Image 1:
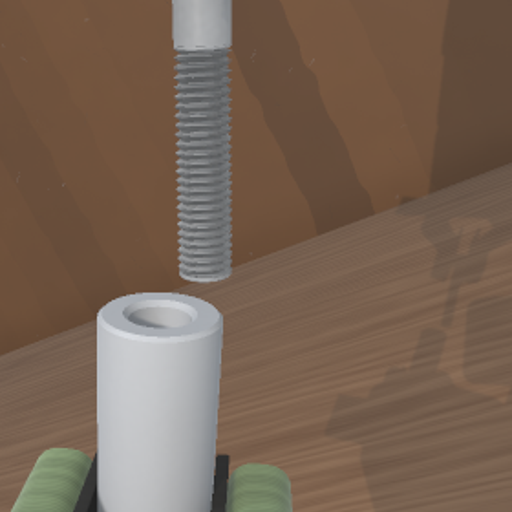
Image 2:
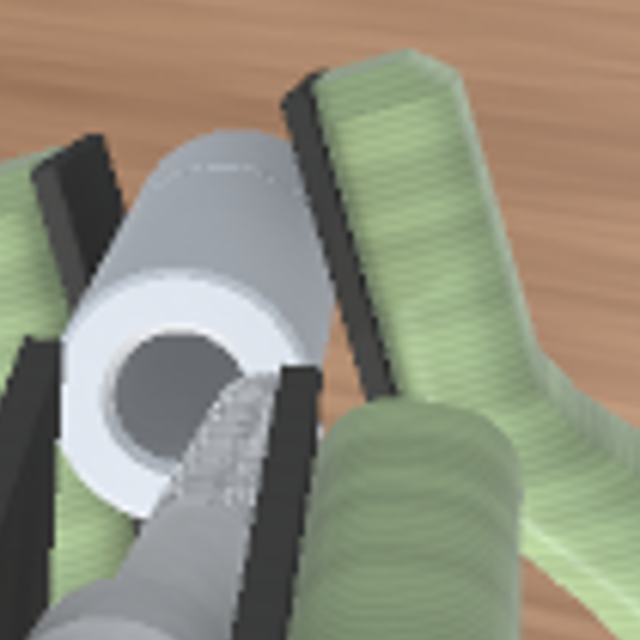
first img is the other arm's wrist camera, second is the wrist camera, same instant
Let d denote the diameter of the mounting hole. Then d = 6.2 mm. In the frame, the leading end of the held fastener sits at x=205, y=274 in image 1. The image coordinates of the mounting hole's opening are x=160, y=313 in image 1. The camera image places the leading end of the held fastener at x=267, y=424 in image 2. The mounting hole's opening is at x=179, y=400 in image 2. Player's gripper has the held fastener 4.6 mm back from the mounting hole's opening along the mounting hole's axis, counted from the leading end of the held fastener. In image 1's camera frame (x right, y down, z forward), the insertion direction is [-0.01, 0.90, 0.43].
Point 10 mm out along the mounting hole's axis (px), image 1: x=163, y=212
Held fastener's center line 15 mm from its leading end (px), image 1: x=203, y=108
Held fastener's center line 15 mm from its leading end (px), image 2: x=217, y=524
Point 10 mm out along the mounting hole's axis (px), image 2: x=157, y=461
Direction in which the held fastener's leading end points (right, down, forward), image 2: [0.21, -0.17, 0.96]
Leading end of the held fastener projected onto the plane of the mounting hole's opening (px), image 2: x=274, y=397
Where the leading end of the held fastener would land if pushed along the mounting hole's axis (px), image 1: x=203, y=320
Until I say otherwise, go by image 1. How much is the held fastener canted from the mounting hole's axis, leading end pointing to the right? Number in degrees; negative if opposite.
3
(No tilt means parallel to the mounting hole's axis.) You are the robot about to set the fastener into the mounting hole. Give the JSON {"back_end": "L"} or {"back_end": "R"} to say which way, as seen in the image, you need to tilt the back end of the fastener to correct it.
{"back_end": "R"}
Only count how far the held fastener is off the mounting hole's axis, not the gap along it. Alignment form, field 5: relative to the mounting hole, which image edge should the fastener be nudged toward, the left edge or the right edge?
Left edge
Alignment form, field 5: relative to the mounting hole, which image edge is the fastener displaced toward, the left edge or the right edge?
Right edge
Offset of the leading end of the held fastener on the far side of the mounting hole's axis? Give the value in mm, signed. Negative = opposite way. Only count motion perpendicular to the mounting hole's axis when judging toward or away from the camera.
-1
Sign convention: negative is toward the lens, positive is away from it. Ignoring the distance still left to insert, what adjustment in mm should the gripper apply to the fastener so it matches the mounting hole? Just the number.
1
